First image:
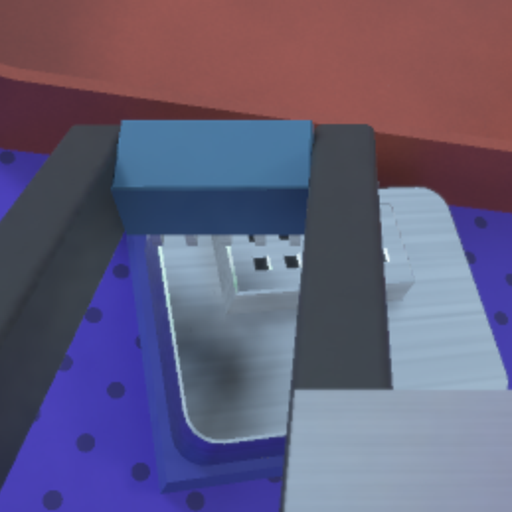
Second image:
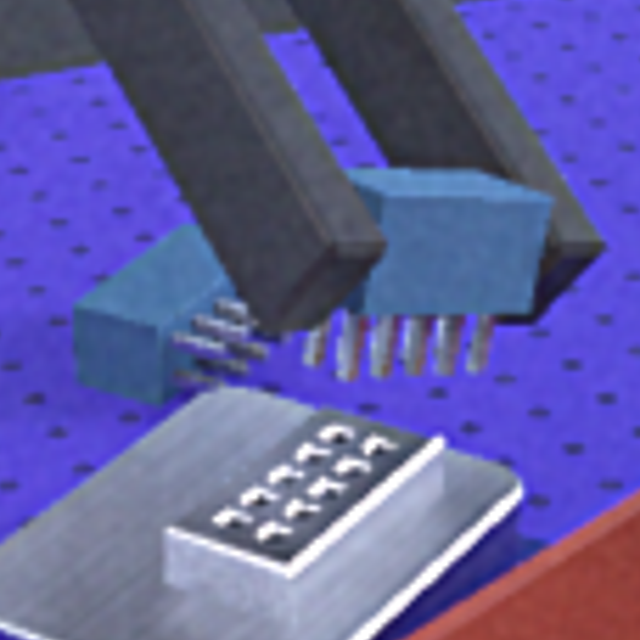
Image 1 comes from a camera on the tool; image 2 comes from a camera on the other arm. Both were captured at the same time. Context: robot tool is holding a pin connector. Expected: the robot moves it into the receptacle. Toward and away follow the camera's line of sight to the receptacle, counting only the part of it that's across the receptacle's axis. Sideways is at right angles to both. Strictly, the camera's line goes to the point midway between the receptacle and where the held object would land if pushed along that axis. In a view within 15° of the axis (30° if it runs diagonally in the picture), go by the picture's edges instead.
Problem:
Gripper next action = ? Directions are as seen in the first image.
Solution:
Swing the pin connector's top 16.2° right and 10.5° farther from the camera, pivoting on its lower end. Roll it 14.1° counterclockwise, as seen from its top. Shift the pin connector 13.8 mm right and 9.2 mm farther from the camera. Then push it straight in.
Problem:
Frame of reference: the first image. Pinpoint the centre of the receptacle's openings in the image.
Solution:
(319, 244)
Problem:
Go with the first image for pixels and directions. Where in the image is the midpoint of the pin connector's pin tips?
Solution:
(228, 226)
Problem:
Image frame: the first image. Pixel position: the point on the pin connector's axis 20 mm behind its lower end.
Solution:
(214, 154)
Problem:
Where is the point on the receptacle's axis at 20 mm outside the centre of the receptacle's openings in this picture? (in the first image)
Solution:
(360, 176)
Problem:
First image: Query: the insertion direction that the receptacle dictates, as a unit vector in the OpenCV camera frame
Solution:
[-0.31, 0.63, 0.71]
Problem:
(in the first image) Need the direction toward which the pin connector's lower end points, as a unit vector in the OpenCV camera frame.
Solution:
[0.01, 0.62, 0.79]
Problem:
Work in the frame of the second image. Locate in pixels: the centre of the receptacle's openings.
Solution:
(307, 482)
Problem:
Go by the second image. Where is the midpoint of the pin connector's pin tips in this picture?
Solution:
(395, 368)
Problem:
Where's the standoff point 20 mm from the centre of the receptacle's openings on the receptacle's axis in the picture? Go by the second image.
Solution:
(306, 311)
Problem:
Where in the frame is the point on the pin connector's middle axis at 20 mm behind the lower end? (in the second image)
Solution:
(433, 184)
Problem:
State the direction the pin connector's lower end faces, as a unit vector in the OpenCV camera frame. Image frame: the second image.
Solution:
[-0.18, 0.94, 0.28]
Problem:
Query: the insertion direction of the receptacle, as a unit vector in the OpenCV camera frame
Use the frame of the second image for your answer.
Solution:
[0.02, 0.85, 0.53]
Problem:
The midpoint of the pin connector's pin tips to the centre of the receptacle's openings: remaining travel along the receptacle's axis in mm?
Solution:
6.0 mm
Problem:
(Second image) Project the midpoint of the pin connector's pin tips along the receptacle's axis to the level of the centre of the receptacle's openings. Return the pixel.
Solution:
(394, 417)
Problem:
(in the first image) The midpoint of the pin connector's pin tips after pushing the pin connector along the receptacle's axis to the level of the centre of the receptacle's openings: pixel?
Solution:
(218, 246)
